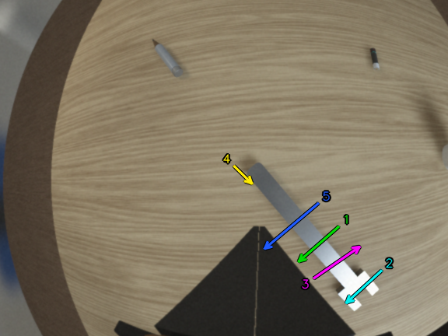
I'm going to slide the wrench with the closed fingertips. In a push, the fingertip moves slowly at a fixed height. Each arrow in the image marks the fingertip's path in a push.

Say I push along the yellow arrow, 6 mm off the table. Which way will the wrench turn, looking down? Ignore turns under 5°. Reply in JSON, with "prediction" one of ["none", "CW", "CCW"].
{"prediction": "none"}
